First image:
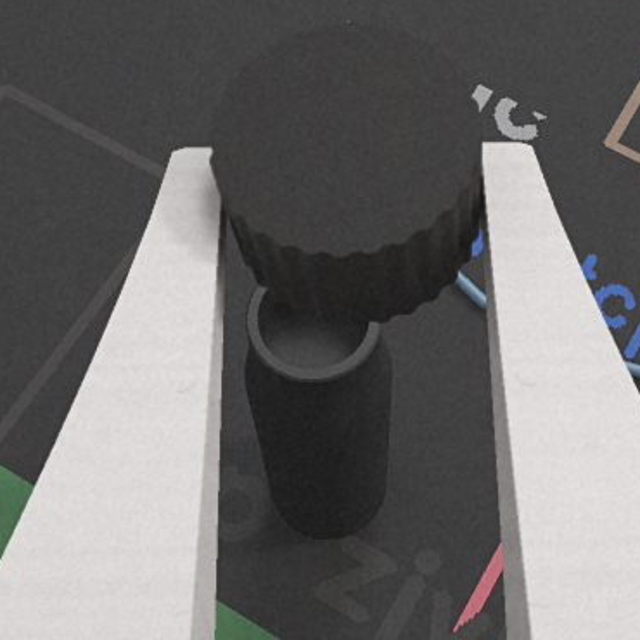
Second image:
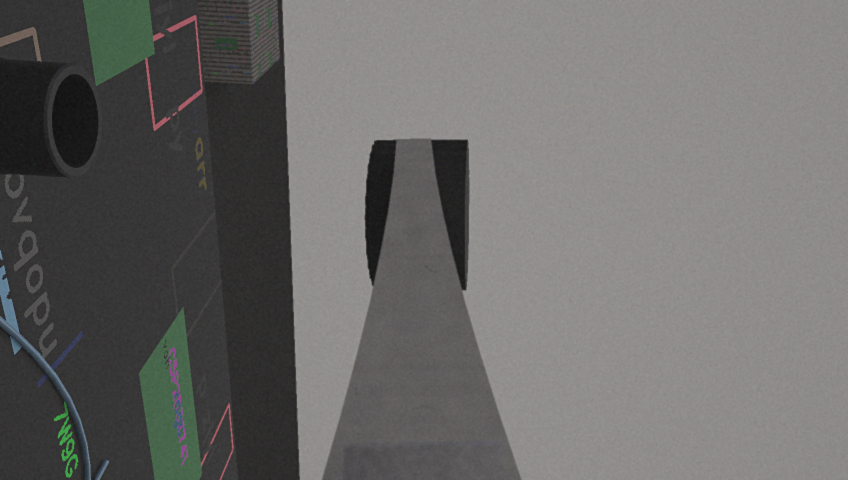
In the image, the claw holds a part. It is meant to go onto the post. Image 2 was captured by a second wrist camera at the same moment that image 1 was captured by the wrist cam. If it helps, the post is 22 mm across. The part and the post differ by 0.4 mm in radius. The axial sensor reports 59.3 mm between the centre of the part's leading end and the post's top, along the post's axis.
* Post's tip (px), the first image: (313, 316)
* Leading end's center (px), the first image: (357, 212)
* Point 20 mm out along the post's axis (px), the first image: (308, 263)
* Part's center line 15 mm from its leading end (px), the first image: (346, 144)
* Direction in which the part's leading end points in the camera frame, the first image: [0.07, 0.47, 0.88]
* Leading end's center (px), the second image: (377, 214)
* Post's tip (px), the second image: (76, 121)
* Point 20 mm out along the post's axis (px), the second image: (178, 127)
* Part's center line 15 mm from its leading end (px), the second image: (455, 215)
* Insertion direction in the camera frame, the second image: [-1.00, -0.06, 0.03]
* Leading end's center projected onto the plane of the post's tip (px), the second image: (70, 194)
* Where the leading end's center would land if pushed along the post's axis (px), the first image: (359, 389)
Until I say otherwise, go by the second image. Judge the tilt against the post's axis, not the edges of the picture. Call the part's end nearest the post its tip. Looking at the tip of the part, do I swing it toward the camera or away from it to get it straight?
Toward
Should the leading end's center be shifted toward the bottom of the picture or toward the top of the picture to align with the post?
Up
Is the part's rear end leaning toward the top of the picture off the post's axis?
Yes
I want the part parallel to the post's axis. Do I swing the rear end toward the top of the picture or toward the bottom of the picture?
Down
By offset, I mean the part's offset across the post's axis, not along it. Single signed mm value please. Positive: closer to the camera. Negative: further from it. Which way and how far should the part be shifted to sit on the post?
-1.7
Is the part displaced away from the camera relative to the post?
No
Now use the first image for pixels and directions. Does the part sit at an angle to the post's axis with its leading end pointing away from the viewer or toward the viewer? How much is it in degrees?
Toward, 1.0 deg
